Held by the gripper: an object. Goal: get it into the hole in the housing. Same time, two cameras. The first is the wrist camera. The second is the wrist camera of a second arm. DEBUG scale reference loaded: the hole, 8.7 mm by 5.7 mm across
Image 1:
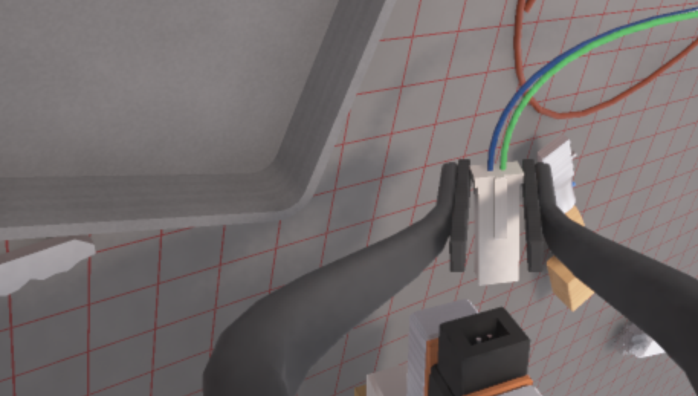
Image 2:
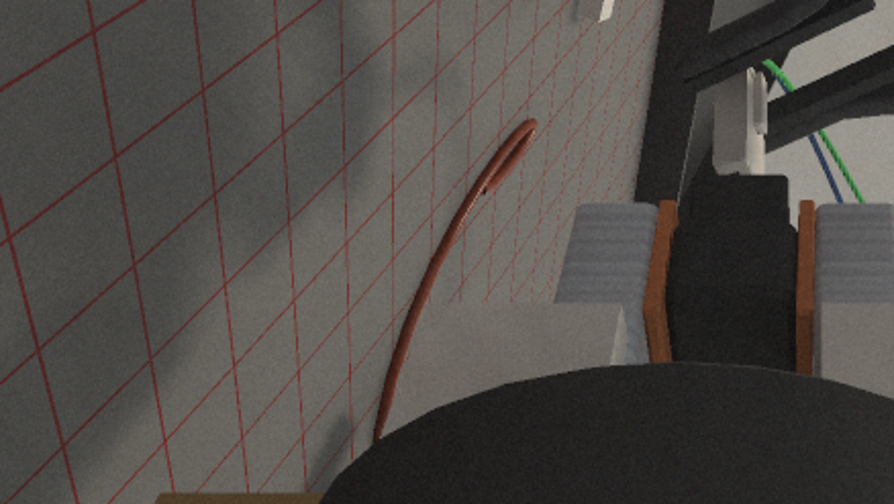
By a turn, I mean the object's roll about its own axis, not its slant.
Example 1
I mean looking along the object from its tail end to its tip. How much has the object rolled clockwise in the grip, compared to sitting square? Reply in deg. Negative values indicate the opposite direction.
-12

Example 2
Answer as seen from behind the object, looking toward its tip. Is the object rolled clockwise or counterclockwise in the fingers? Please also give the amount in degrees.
counterclockwise, 12°

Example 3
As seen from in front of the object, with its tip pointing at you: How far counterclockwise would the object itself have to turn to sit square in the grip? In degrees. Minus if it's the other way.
12

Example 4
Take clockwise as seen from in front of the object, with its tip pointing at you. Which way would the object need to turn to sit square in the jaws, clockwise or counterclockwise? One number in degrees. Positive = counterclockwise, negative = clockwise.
12
